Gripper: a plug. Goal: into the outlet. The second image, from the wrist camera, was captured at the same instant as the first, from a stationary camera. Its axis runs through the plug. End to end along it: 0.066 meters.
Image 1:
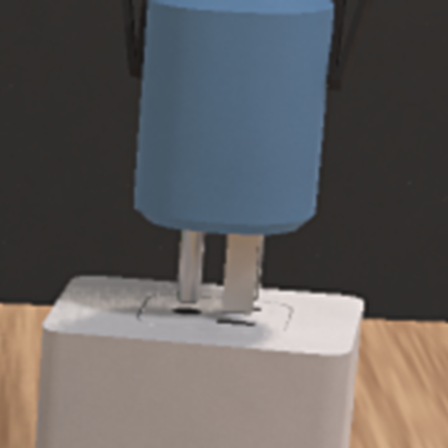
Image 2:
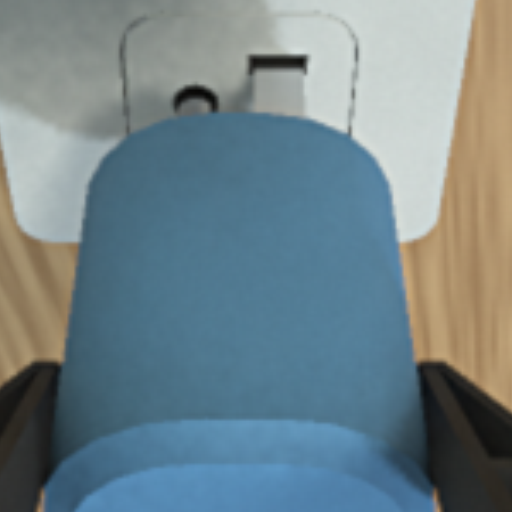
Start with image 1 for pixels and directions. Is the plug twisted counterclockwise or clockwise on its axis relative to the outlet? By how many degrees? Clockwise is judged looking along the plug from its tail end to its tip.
0.0°

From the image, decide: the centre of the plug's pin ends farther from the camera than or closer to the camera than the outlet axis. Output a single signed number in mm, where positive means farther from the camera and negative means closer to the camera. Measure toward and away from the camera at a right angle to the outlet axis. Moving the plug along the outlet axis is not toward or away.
+0.2
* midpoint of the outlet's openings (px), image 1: (214, 313)
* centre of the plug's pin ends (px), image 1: (215, 304)
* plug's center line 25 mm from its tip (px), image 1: (225, 186)
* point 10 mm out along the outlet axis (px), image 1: (218, 266)
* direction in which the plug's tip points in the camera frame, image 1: [-0.02, 0.93, 0.36]
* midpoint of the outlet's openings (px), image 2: (238, 103)
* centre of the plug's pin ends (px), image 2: (239, 111)
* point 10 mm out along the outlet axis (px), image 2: (238, 150)
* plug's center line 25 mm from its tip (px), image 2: (239, 240)
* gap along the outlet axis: 2.0 mm
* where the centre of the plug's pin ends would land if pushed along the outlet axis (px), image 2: (239, 102)
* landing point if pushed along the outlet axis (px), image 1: (215, 313)
